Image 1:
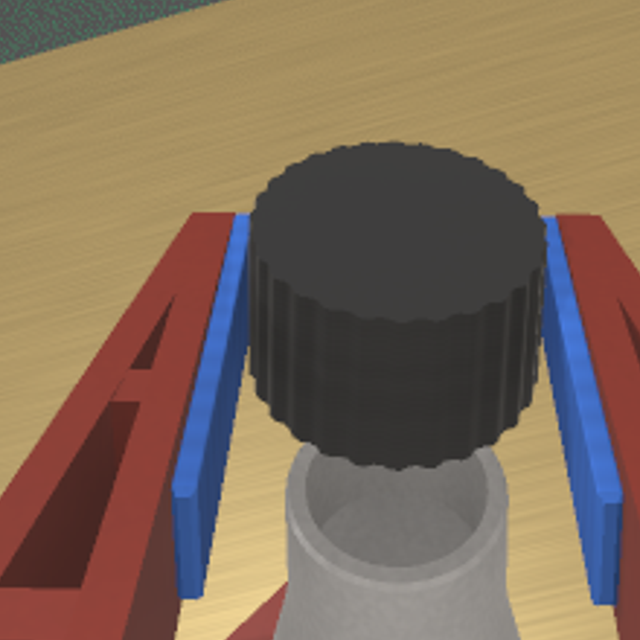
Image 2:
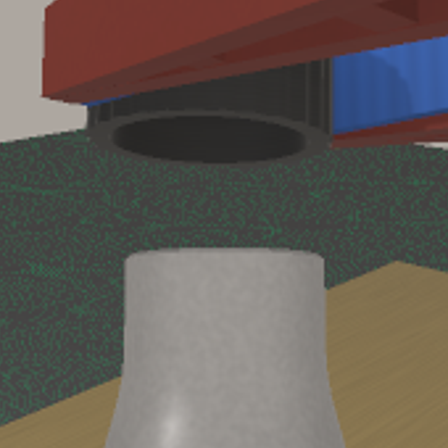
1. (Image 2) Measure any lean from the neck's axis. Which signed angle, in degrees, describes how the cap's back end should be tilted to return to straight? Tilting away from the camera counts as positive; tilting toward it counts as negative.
-1.6°
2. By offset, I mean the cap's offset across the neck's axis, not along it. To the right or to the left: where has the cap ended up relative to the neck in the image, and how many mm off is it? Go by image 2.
To the left, 1.6 mm
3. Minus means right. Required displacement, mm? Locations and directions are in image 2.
-1.6 mm
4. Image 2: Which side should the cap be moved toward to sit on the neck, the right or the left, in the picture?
right
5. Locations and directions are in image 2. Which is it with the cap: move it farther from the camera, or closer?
Move it closer to the camera, 1.2 mm.
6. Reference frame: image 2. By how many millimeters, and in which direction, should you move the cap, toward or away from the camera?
1.2 mm toward the camera
